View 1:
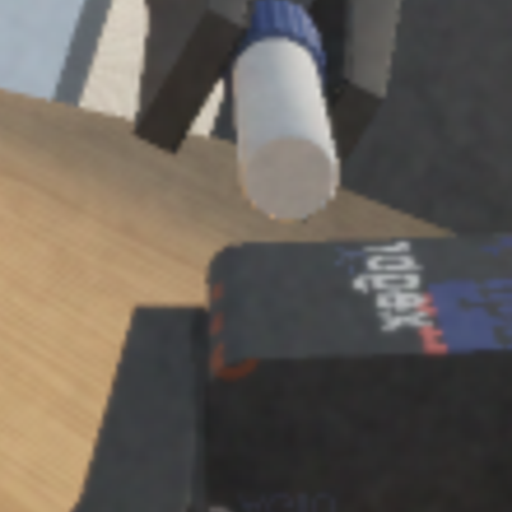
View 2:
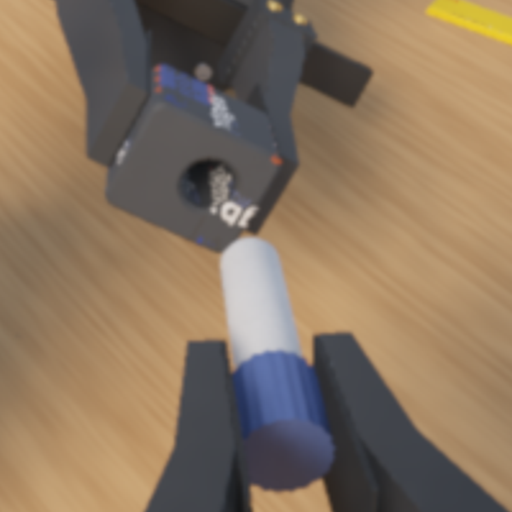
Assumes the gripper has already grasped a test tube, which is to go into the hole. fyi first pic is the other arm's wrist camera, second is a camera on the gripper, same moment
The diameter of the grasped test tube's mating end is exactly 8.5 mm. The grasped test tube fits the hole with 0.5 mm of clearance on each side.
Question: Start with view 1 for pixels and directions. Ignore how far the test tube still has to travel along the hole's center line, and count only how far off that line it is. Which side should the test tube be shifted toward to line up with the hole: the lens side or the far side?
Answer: the far side
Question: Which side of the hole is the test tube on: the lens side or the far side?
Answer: the lens side
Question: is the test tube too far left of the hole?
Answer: yes
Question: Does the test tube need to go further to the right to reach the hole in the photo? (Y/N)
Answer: Y
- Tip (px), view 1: [289, 178]
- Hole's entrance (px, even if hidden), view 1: [344, 367]
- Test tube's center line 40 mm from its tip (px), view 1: [271, 60]
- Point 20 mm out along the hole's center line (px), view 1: [328, 270]
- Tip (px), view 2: [249, 261]
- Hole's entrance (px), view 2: [209, 186]
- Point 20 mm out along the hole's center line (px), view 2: [215, 238]
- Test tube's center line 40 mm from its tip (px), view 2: [279, 422]
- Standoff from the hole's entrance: 32.3 mm
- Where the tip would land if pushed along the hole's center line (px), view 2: [233, 173]
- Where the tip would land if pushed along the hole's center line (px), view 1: [308, 317]
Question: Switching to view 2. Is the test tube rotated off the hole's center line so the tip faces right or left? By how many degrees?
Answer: 0°
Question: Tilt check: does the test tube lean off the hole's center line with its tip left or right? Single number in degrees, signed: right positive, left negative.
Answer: 0
